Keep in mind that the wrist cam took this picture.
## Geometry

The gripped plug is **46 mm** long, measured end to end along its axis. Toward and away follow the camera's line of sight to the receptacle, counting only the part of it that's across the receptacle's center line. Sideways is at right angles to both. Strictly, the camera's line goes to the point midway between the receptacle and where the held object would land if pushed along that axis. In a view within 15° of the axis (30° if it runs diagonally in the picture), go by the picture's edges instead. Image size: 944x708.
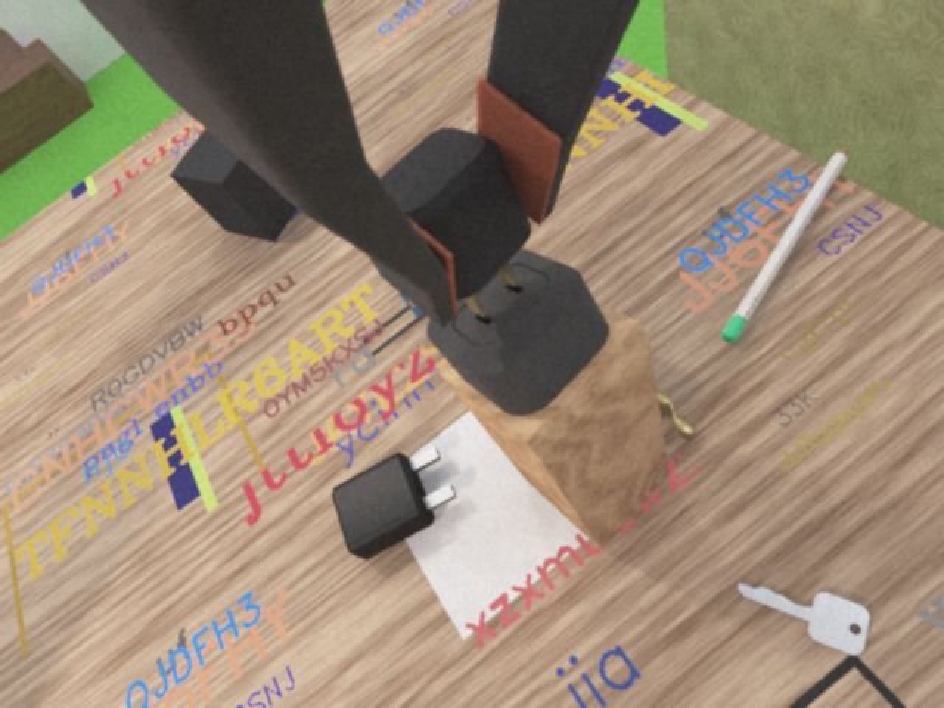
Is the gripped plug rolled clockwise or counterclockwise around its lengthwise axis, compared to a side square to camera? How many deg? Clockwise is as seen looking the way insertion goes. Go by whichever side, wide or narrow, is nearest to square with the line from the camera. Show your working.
Across its leading end, its midline runs from (477, 313) to (511, 279)
Square to the camera, that would run from (472, 308) to (516, 284)
So it's rolled about 24° counterclockwise
Final answer: 24° counterclockwise

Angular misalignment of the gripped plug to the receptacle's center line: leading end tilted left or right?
Left

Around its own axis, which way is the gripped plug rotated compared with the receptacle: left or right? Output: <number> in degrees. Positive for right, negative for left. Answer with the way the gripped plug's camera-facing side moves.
+3

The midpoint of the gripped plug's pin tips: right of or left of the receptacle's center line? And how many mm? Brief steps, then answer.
Leading end at (494, 296), receptacle at (499, 303)
Gap along the axis ≈ 2.6 mm
Pushed straight in, it lands at (498, 302)
Its miss has a component of 0.2 px left
Scale that way ≈ 3.53 px/mm
Offset = 0.2 / 3.53 = 0.1 mm
Final answer: 0.1 mm left

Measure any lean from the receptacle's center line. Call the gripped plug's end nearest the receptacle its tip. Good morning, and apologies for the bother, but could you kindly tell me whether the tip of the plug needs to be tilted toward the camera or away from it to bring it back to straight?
Toward

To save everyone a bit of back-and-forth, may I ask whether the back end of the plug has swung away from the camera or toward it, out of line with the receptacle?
Toward
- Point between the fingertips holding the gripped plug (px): (467, 242)
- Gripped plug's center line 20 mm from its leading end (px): (468, 246)
